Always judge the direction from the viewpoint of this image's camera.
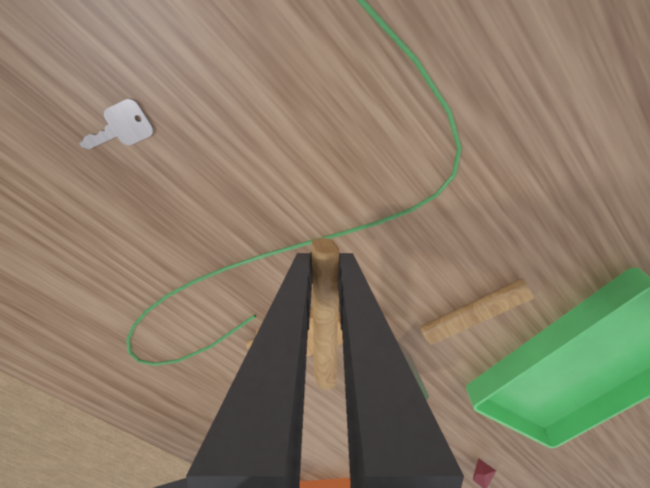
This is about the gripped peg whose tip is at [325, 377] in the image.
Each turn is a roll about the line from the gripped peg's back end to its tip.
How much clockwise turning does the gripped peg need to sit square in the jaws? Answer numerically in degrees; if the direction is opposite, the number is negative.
15
